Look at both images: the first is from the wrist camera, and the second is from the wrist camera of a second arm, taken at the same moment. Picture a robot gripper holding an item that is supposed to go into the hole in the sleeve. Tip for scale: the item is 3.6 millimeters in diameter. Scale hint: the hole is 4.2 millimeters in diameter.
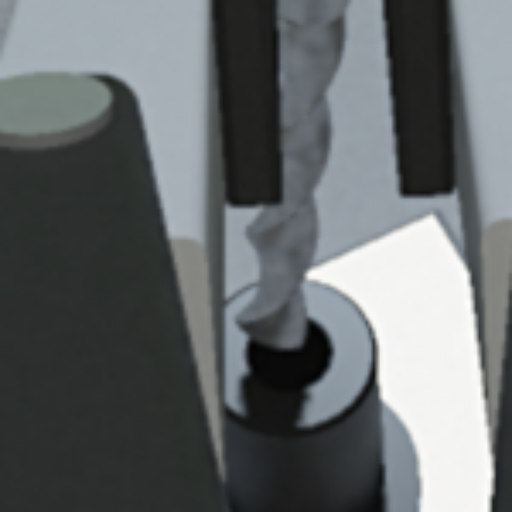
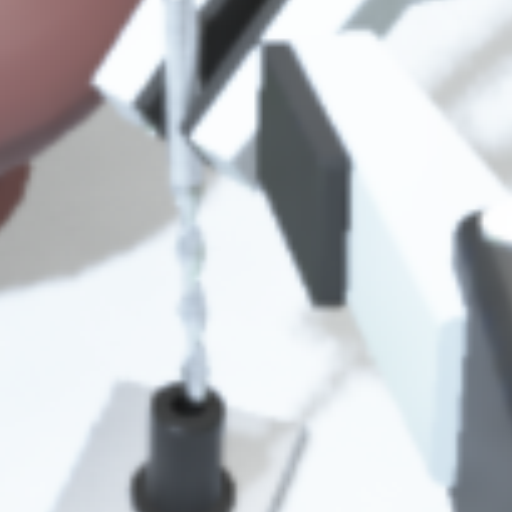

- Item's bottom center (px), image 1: [269, 330]
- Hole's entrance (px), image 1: [289, 352]
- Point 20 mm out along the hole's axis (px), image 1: [271, 155]
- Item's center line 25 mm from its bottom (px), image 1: [300, 67]
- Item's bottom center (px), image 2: [195, 391]
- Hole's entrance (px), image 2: [188, 404]
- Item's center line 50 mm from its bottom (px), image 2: [180, 35]
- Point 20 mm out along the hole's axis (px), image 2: [195, 281]
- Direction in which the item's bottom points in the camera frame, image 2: [0.12, 0.78, 0.62]
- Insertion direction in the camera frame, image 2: [0.06, 0.73, 0.68]
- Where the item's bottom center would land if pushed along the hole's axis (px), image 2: [194, 407]
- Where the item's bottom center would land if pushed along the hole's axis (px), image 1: [272, 355]
